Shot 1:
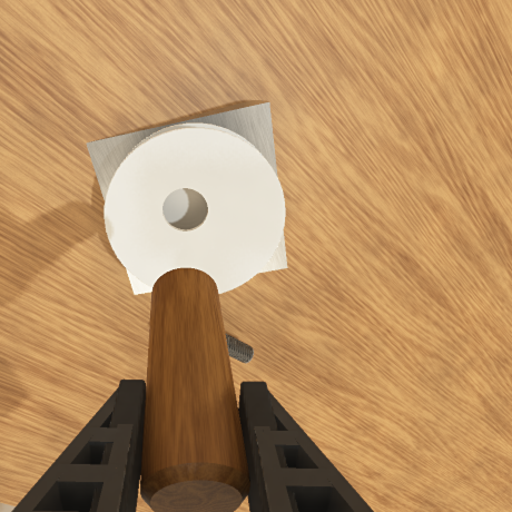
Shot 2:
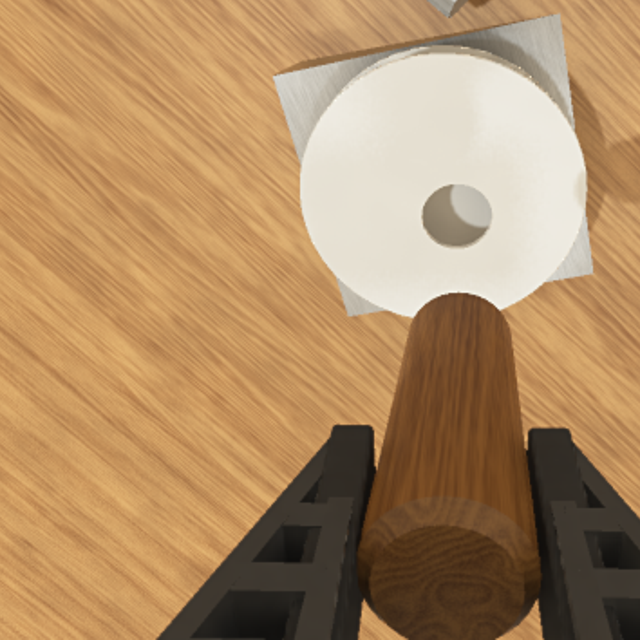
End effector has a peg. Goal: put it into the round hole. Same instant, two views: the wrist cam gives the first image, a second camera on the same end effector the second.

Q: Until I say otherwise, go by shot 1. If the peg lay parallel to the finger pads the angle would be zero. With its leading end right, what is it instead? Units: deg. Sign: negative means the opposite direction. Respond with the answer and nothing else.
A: -3
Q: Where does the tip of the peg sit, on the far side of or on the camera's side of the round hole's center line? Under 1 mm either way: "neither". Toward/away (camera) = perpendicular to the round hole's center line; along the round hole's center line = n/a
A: Far side
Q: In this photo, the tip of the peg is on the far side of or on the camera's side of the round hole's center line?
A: Far side
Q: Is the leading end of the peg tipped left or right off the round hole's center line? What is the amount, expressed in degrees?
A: Left, 3°
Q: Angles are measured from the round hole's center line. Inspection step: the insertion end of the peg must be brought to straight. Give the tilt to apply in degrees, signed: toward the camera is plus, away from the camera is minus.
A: -8°
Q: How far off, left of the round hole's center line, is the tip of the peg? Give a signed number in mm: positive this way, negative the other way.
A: -0.7
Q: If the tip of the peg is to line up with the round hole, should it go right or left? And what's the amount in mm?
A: Left, 0.7 mm
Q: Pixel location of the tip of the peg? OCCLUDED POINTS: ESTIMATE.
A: (184, 290)
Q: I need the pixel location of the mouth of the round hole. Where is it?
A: (185, 210)
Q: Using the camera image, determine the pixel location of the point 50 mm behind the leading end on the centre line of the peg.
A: (193, 444)
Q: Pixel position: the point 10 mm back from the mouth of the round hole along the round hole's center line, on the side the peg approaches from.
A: (184, 217)
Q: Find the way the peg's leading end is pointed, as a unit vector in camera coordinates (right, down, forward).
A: [-0.03, -0.55, 0.83]
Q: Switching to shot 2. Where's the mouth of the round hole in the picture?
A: (456, 217)
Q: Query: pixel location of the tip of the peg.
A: (459, 336)
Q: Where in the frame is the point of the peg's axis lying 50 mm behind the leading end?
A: (450, 515)
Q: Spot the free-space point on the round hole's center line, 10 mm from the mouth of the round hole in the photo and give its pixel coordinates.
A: (457, 230)
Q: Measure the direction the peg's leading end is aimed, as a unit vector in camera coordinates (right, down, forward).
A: [0.07, -0.25, 0.96]
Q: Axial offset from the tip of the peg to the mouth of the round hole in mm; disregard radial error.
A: 67.5 mm
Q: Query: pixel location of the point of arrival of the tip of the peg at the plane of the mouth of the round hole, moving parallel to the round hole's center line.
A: (455, 209)
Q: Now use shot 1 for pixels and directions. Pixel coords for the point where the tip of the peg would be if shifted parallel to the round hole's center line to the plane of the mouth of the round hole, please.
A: (186, 215)
